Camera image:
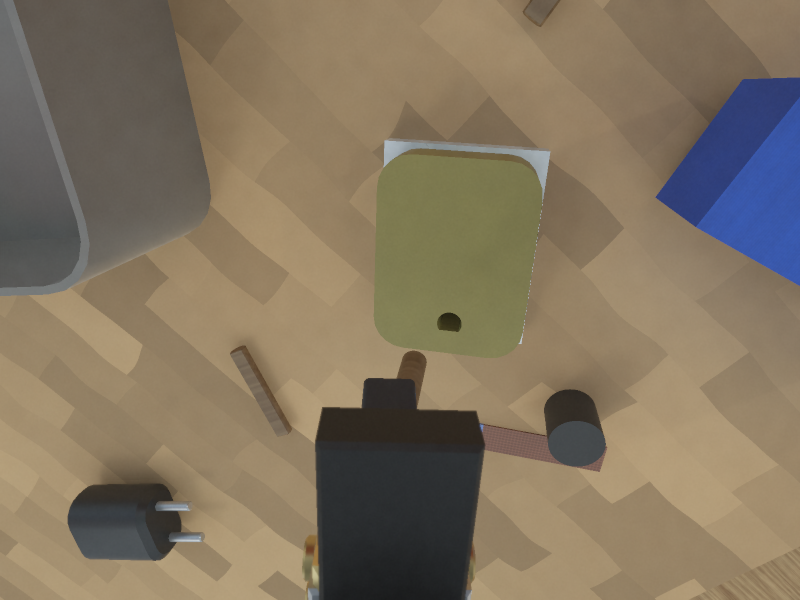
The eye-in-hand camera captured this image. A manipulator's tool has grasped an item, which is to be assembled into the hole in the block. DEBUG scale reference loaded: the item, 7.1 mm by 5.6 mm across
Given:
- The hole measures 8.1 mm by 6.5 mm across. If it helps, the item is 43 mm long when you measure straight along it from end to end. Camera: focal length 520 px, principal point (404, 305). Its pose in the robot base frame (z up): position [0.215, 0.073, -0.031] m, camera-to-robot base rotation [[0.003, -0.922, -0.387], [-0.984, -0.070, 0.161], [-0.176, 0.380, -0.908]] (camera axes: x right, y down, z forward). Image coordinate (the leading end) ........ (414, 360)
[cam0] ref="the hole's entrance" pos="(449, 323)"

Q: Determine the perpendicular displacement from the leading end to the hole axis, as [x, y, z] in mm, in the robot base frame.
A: [0.8, -7.4, 0.0]
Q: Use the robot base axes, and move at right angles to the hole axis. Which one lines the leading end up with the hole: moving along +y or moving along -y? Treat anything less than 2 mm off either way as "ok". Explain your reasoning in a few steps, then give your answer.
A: Move right ≈ 7.1 mm, along [-0.22, -0.98, 0.00]
Move to the far side ≈ -2.4 mm, along [-0.98, 0.22, 0.00]
y: 7.1 × -0.98 + -2.4 × 0.22 = -7.5 mm
Answer: -y
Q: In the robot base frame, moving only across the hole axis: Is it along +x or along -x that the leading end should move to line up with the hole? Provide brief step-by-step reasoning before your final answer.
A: Move right ≈ 7.1 mm, along [-0.22, -0.98, 0.00]
Move to the far side ≈ -2.4 mm, along [-0.98, 0.22, 0.00]
x: 7.1 × -0.22 + -2.4 × -0.98 = 0.8 mm
Answer: +x
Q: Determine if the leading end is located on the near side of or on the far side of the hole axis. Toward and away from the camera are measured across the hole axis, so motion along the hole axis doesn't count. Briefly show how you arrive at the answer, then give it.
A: Leading end at (414, 360), hole at (449, 323)
Gap along the axis ≈ 24.9 mm
Pushed straight in, it lands at (426, 324)
Its miss has a component of 6.8 px to the far side
Scale that way ≈ 2.77 px/mm
Offset = 6.8 / 2.77 = 2.5 mm
Answer: far side
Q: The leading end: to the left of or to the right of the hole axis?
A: left
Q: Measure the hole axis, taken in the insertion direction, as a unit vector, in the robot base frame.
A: [0.00, 0.00, -1.00]
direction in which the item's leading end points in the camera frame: [0.15, -0.43, 0.89]
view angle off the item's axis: 33°
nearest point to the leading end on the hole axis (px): (440, 360)
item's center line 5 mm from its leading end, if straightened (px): (411, 369)
